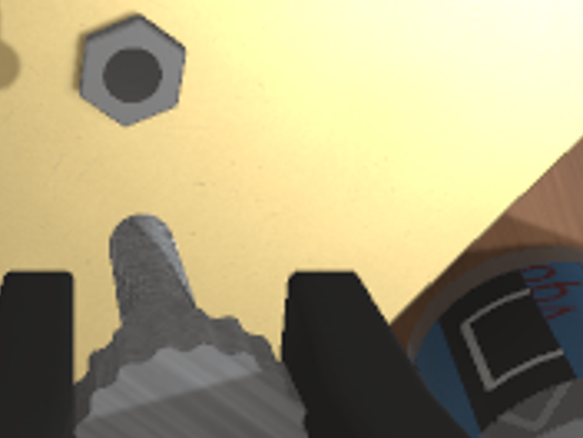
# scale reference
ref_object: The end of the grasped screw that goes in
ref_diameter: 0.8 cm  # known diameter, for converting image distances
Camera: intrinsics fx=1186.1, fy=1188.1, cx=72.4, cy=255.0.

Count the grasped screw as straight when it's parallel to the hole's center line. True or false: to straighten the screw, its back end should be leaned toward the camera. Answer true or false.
false
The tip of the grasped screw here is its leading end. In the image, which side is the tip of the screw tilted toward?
Left
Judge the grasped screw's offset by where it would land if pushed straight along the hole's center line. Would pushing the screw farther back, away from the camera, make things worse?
Yes
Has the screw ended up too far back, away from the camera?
Yes
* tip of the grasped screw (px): (141, 244)
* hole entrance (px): (132, 75)
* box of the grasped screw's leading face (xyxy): [109, 213, 173, 274]
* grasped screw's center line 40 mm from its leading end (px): (178, 398)
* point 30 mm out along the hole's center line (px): (143, 164)
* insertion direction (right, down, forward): [0.00, -0.50, 0.87]
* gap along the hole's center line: 40 mm
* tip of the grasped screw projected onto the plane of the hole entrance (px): (127, 110)
